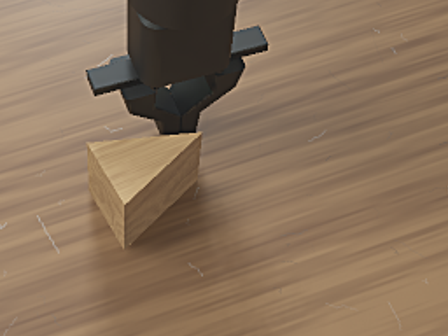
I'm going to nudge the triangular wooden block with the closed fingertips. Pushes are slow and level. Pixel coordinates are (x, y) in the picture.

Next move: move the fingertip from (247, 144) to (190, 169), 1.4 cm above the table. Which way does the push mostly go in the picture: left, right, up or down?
left

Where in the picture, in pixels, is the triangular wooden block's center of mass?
(137, 183)

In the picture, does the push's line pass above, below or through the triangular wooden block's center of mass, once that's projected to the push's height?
Through it

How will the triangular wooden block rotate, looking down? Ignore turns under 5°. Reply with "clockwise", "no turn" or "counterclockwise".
no turn
